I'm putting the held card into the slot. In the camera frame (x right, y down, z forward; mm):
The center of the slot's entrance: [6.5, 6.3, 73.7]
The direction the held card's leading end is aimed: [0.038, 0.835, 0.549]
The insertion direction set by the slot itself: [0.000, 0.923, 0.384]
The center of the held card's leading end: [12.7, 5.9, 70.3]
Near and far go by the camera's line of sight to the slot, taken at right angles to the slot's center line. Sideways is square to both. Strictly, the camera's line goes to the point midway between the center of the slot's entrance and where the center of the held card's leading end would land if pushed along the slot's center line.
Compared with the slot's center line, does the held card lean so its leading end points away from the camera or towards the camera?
away
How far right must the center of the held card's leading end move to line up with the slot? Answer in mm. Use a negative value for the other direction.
-7
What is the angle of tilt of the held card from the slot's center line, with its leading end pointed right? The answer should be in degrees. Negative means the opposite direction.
1
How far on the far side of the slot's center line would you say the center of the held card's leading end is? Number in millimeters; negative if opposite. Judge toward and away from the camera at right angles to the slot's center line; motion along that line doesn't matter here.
-2
